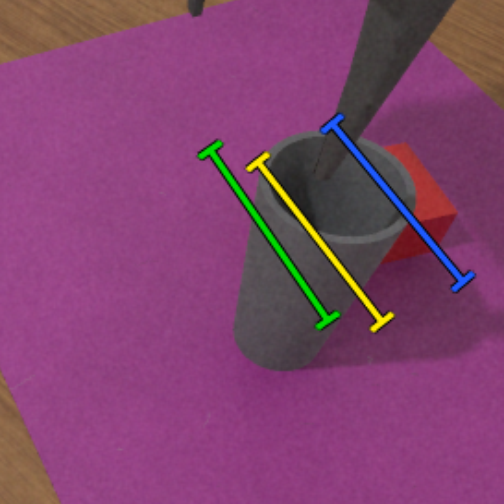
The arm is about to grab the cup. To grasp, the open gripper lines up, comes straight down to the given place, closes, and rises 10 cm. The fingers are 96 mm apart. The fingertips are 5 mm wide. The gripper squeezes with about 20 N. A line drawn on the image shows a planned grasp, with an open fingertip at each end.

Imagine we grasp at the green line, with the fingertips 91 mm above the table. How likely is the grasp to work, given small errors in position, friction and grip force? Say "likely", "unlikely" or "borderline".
unlikely
